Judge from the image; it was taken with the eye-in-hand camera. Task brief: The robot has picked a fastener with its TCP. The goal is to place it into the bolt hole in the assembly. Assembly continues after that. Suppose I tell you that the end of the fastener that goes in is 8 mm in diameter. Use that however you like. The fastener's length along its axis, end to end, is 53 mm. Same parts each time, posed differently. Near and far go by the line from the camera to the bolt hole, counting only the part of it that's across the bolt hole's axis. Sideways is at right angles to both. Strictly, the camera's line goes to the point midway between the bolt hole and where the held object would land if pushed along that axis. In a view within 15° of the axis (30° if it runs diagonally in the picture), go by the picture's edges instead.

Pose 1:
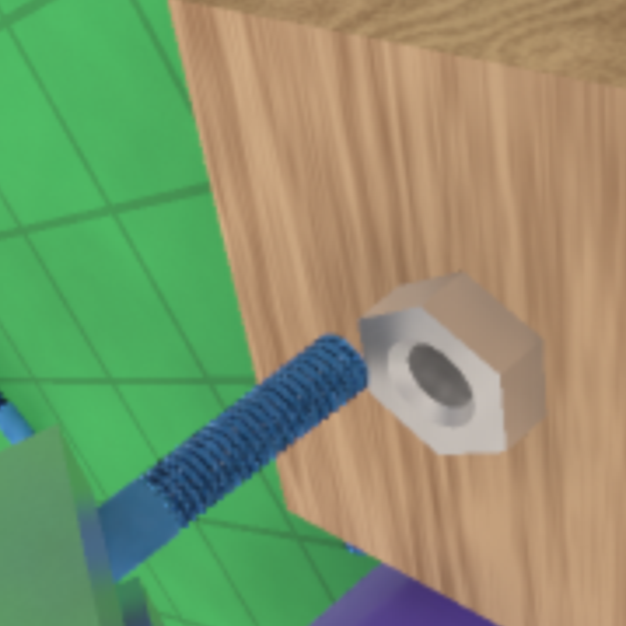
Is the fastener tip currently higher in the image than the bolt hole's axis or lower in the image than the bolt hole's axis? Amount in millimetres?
higher, 7.9 mm

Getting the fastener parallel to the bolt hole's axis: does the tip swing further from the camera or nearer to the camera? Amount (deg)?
further, 5°
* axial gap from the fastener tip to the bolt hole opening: 1.9 mm

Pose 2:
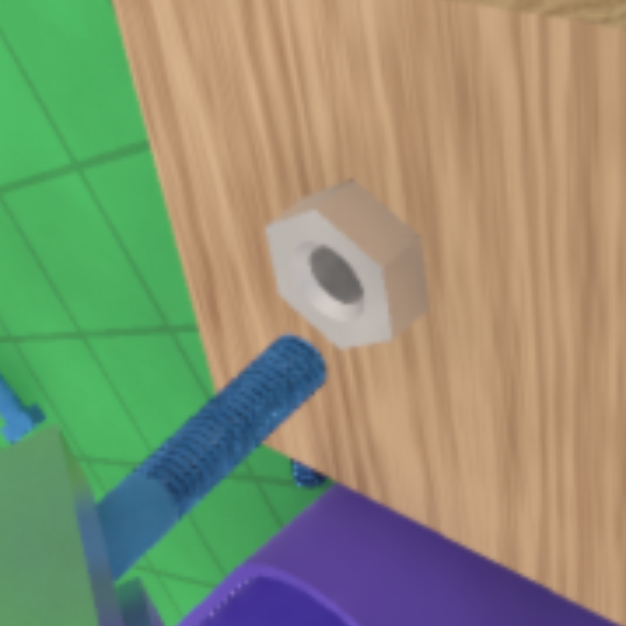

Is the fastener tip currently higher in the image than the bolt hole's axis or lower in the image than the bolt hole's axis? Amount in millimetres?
lower, 5.3 mm

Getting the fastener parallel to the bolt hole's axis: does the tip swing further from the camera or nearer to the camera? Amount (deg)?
nearer, 7°
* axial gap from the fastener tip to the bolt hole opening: 10.0 mm

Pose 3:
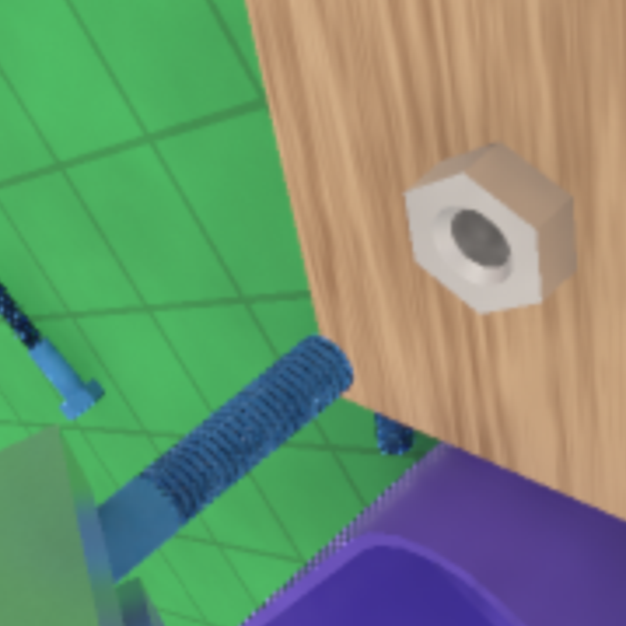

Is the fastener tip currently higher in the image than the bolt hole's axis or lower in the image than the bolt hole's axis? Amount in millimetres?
higher, 1.0 mm

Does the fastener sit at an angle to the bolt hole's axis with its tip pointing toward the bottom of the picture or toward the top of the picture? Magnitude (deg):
down, 2°

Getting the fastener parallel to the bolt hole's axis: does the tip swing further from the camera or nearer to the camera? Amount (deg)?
nearer, 1°
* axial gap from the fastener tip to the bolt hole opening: 25.3 mm

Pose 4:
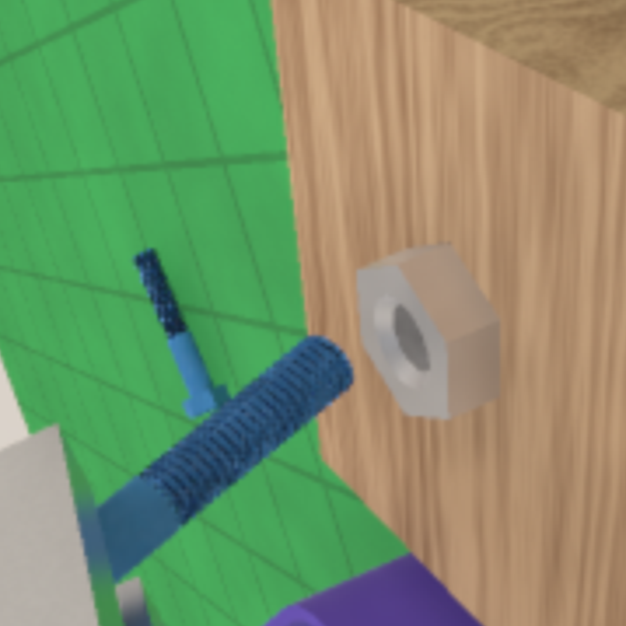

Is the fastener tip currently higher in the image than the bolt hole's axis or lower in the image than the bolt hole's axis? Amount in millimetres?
higher, 1.3 mm

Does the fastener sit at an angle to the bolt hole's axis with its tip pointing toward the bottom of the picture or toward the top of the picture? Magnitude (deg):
up, 15°

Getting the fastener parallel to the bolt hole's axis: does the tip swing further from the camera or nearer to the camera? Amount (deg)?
nearer, 11°
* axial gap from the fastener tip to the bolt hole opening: 8.2 mm

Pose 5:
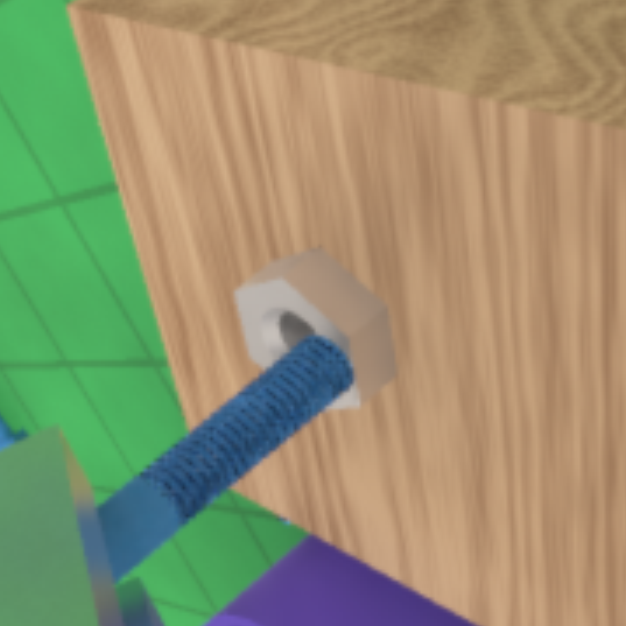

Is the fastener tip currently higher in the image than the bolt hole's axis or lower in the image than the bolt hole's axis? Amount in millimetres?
lower, 3.7 mm

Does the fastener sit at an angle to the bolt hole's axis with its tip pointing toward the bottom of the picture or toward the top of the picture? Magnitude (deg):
0°

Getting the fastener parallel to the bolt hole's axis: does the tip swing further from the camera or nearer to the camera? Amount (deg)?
0°
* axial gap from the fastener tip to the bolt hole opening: 2.6 mm

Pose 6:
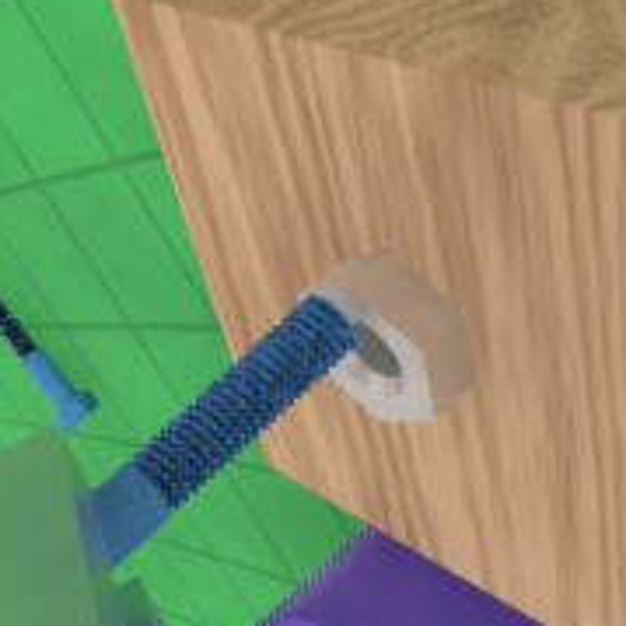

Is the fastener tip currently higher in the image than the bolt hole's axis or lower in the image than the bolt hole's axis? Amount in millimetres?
higher, 5.4 mm

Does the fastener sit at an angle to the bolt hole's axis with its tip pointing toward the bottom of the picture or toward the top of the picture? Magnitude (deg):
up, 2°

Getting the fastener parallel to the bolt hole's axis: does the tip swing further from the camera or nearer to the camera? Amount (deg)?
further, 7°
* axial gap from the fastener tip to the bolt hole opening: 3.0 mm

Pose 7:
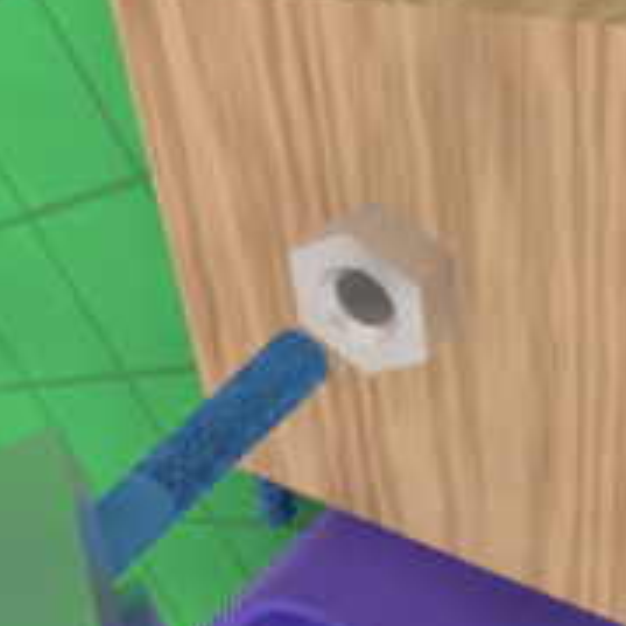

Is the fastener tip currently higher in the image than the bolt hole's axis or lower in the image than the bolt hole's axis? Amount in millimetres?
0.0 mm

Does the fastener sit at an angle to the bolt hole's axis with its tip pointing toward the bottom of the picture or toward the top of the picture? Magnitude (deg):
0°

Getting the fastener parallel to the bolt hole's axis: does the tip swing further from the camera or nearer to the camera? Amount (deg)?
0°
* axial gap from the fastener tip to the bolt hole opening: 10.1 mm

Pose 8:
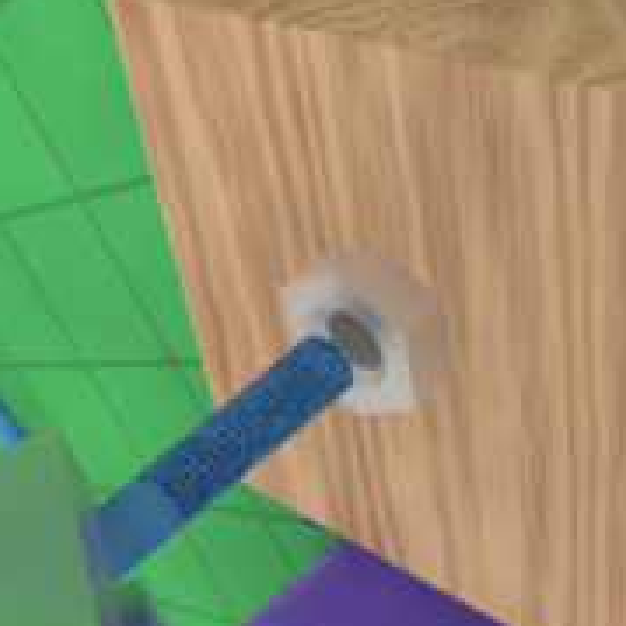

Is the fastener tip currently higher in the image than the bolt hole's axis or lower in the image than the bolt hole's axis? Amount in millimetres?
0.0 mm

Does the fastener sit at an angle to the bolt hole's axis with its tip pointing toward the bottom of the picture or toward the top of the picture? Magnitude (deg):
0°

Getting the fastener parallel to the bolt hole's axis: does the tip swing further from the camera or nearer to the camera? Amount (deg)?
0°
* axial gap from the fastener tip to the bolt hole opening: 2.8 mm
